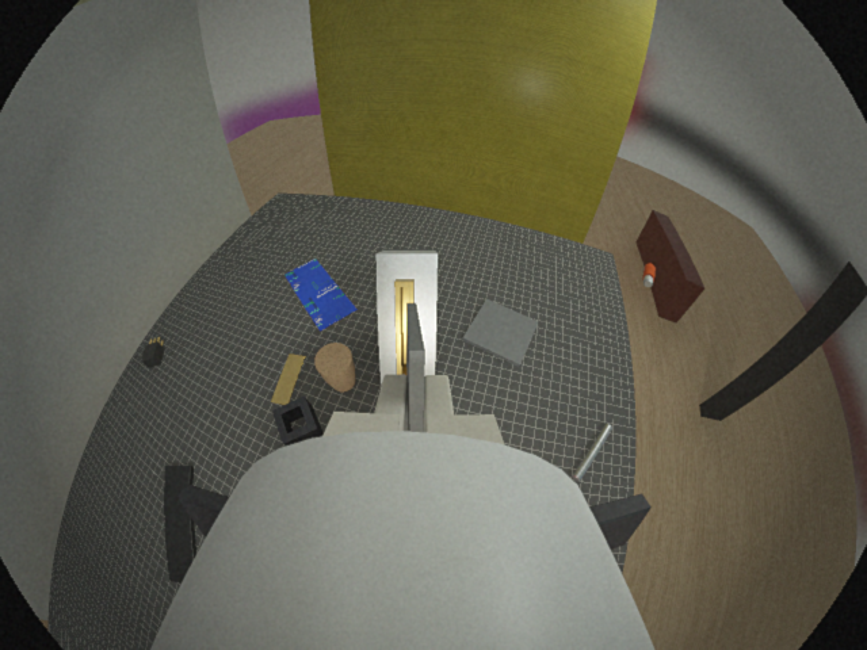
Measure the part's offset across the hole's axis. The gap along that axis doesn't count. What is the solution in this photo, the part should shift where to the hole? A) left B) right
A

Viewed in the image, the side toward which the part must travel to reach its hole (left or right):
Left

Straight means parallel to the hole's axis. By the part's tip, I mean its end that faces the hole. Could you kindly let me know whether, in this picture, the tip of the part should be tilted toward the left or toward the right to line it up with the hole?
The tip should be tilted toward the right.

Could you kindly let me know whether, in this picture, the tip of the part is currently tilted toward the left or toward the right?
The tip is tilted toward the left.

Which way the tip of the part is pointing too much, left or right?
It points too much to the left.
